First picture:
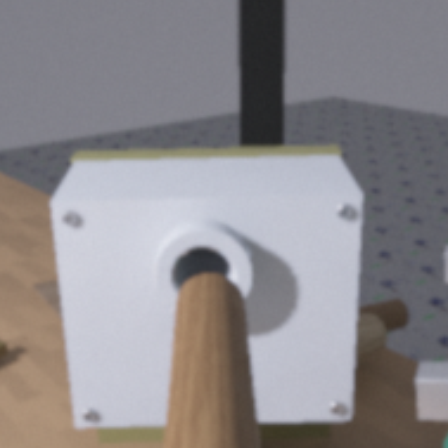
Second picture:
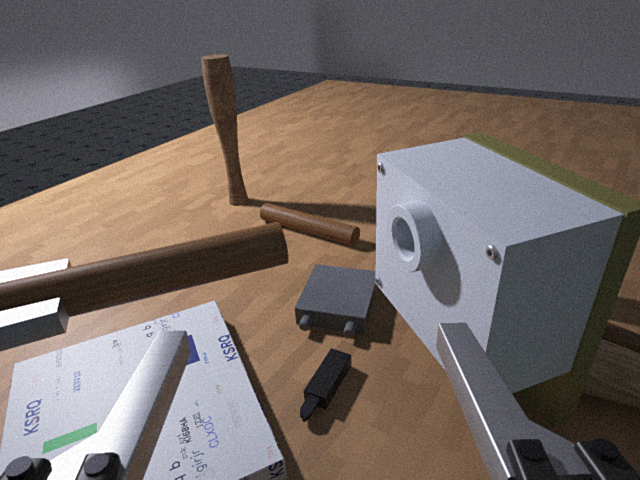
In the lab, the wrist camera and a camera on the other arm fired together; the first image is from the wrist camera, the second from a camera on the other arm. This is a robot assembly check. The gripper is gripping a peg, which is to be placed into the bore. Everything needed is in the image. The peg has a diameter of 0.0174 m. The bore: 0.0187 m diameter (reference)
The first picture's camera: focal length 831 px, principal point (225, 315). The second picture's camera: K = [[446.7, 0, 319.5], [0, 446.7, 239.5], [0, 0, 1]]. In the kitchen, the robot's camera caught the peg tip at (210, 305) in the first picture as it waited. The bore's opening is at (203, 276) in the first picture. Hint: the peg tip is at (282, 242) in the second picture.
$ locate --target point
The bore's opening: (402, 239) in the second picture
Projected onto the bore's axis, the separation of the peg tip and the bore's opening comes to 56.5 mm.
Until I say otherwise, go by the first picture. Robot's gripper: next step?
Shift the peg 1.9 mm left and 14.2 mm away from the camera. Then guide it straight in.
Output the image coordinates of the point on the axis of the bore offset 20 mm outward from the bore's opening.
(203, 300)
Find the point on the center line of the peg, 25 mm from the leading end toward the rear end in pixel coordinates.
(210, 350)
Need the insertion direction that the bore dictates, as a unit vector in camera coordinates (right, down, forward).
[-0.02, -0.41, 0.91]
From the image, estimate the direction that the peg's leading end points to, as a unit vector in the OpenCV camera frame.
[-0.02, -0.41, 0.91]
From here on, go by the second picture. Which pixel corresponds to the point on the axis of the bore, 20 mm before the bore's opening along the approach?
(362, 248)
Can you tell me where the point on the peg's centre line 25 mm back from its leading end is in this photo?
(220, 257)
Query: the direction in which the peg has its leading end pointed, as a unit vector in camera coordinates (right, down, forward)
[0.94, -0.22, 0.26]
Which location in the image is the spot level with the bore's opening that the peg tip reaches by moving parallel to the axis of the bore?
(406, 213)
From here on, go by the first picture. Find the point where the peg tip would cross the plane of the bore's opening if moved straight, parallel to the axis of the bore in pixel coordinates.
(209, 234)
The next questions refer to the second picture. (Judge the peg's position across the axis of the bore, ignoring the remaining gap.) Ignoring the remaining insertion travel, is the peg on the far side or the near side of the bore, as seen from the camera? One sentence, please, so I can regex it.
It is on the near side.
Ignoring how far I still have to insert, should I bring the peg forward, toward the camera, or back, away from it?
I should bring it back.
